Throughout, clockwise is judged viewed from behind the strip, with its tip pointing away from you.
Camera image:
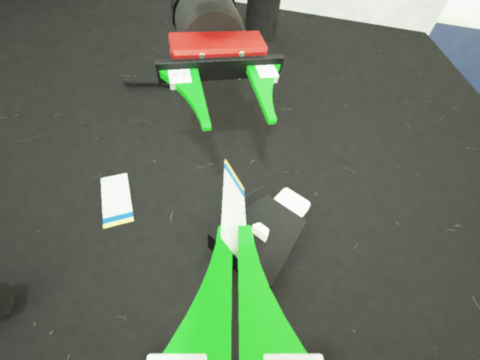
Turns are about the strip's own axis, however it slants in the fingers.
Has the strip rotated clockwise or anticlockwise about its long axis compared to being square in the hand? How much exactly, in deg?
27.6 deg anticlockwise
